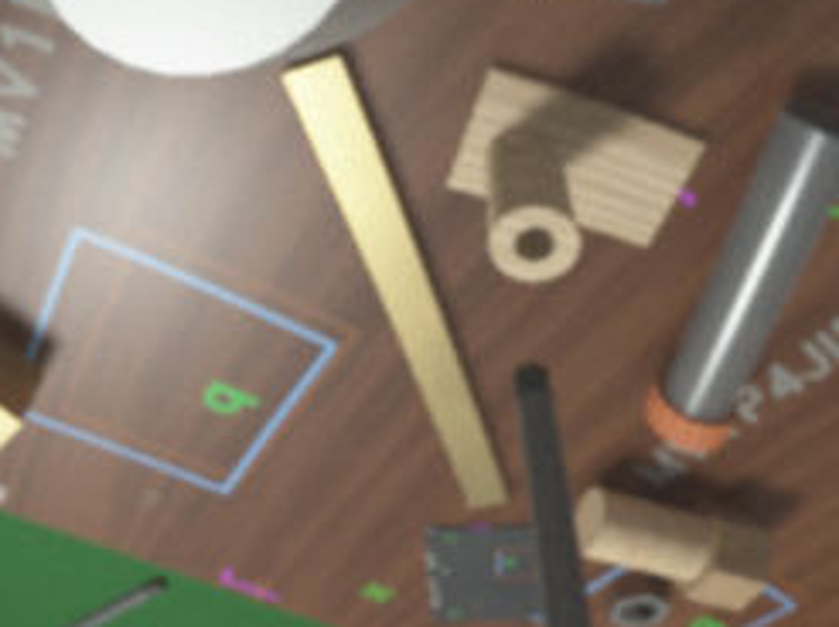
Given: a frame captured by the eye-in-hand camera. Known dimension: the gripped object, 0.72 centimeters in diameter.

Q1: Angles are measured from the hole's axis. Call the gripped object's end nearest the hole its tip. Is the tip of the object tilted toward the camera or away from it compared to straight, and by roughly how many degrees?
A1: Away from the camera, 5.1°

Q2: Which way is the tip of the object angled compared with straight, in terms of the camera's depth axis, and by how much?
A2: Away from the camera, 5.1°

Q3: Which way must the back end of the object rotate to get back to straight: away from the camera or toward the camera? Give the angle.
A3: Away from the camera, 5.1°

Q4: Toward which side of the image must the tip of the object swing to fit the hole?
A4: Right

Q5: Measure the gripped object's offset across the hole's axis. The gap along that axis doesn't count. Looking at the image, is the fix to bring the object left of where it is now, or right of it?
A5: The fix is to bring it right.

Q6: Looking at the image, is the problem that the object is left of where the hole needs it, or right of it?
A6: It's left of it.

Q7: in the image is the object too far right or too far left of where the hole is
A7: too far left

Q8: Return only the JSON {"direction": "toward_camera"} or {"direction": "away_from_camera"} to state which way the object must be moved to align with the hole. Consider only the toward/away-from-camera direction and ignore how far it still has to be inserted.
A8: {"direction": "toward_camera"}

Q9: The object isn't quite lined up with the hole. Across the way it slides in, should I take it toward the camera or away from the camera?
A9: toward

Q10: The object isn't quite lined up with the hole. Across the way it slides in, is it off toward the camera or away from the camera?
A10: away
